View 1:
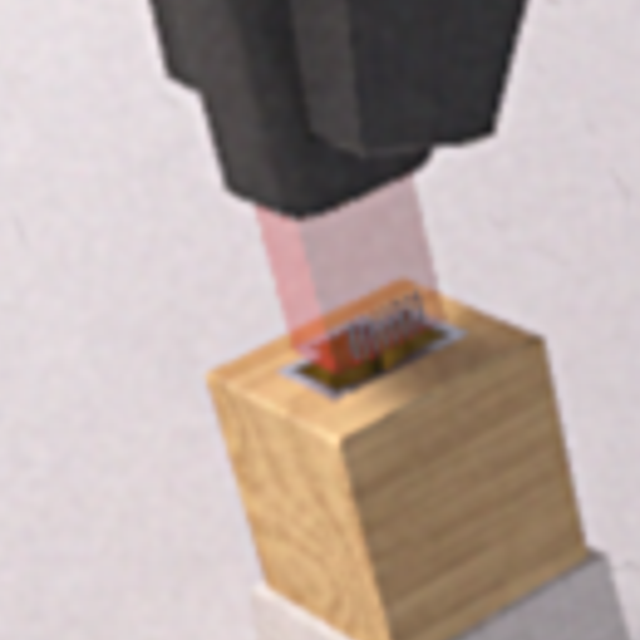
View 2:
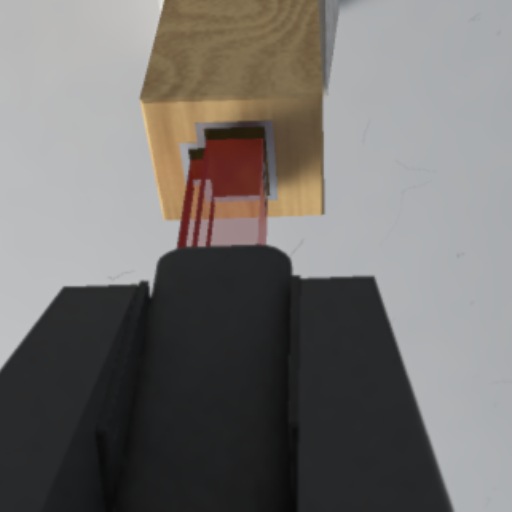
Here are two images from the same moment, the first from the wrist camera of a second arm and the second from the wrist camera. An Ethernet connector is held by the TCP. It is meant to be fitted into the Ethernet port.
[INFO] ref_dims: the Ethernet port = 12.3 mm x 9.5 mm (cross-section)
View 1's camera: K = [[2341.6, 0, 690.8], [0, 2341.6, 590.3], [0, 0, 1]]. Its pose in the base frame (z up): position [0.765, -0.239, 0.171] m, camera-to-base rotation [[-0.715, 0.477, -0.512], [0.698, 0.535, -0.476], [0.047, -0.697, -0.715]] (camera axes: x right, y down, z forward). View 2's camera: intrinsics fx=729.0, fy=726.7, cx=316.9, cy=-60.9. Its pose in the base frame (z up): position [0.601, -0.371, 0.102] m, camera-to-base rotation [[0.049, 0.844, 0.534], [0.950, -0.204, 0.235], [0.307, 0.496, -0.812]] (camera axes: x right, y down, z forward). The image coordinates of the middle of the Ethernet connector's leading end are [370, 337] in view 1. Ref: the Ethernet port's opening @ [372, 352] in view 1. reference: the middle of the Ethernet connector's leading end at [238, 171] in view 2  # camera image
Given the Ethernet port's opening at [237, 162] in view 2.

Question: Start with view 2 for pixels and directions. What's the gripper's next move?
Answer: It's lined up and straight, so push it straight in.
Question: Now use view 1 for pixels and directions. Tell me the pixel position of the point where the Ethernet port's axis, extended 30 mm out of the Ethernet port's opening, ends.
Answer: [289, 19]
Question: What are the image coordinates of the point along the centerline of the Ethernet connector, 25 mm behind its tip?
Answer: [301, 61]
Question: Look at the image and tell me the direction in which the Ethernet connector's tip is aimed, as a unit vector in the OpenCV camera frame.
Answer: [0.15, 0.82, 0.55]
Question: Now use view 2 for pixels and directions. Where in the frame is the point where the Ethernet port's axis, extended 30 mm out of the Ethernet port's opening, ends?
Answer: [215, 431]
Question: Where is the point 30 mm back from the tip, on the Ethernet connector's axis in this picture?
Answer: [215, 449]
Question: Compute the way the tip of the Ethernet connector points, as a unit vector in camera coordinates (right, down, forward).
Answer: [-0.03, -0.53, 0.85]
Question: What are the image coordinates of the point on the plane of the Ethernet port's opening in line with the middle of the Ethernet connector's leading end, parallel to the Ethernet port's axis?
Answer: [238, 162]
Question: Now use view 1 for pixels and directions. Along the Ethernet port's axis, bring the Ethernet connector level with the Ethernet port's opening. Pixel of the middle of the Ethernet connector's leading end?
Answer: [374, 352]
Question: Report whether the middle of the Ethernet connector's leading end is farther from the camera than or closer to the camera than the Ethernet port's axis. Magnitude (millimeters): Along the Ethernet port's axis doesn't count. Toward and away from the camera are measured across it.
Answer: closer, 0.1 mm
